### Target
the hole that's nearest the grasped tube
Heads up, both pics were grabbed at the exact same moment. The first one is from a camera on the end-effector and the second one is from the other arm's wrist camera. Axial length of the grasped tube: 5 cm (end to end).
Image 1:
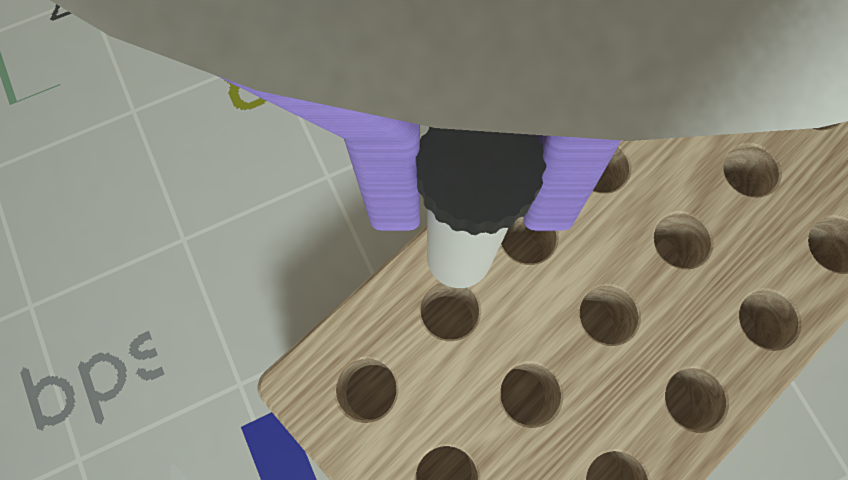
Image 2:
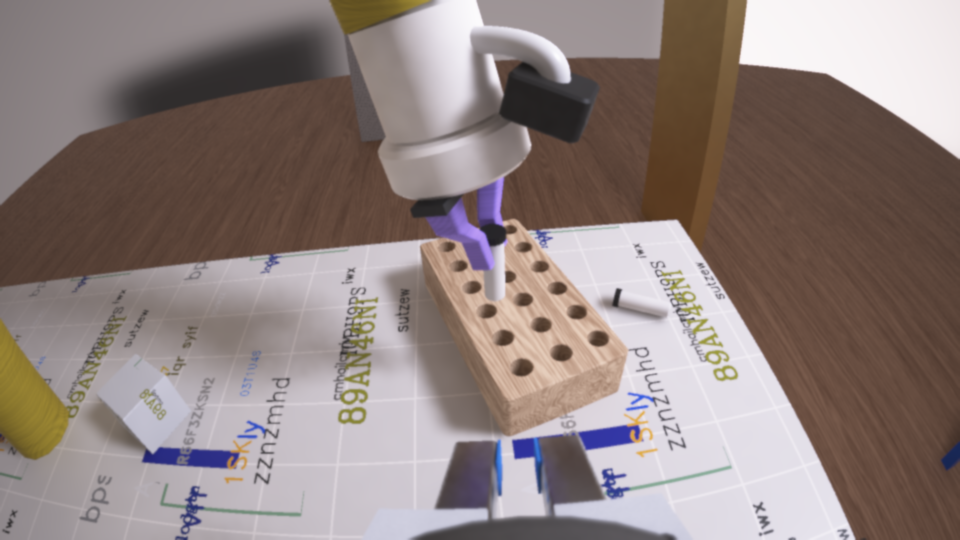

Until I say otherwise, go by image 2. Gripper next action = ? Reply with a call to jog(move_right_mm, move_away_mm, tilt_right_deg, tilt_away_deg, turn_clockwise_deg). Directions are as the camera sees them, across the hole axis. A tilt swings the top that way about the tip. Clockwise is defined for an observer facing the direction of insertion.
jog(4.3, -2.0, 0, 0, 0)

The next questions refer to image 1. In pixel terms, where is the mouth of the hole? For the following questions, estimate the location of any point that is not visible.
(449, 309)

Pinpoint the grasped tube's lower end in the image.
(458, 257)

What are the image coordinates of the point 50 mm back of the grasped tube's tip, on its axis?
(480, 162)

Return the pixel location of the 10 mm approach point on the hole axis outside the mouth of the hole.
(451, 303)

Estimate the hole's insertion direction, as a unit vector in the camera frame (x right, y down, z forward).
[0.00, 0.26, 0.97]

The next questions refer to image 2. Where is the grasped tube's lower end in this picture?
(494, 295)

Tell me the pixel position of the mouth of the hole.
(502, 337)

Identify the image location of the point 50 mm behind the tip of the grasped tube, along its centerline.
(492, 231)

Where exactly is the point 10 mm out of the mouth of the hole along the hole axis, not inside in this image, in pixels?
(502, 327)

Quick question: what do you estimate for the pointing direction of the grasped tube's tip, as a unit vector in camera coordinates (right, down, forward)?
[0.05, 0.78, 0.63]

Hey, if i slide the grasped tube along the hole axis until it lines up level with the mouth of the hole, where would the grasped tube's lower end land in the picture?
(496, 335)

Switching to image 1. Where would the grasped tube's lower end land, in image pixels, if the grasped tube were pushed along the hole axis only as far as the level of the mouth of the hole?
(451, 292)
